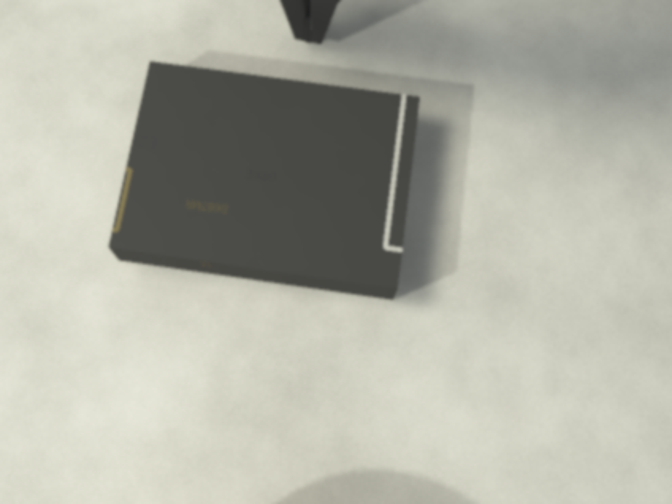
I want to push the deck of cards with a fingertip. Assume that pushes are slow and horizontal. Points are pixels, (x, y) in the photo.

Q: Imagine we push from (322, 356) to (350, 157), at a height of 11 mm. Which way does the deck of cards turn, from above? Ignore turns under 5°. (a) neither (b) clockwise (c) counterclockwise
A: c
